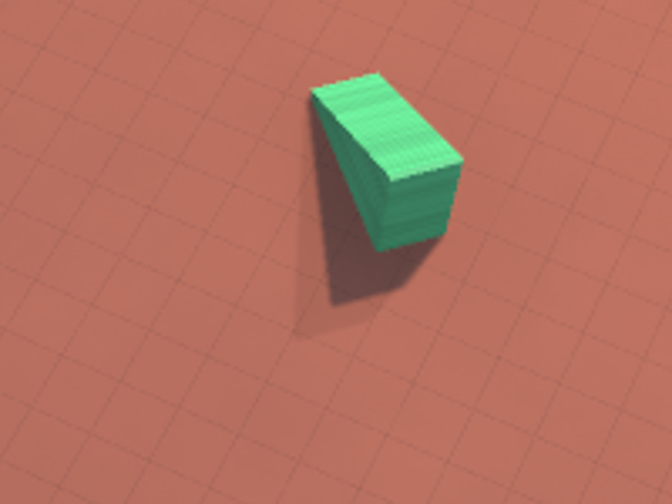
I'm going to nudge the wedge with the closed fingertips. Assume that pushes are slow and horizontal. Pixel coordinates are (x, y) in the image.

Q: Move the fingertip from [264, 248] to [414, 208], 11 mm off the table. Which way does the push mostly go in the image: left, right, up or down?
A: right

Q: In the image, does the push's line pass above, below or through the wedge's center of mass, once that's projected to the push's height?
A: Below it

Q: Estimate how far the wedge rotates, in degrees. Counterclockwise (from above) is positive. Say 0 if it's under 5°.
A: 51
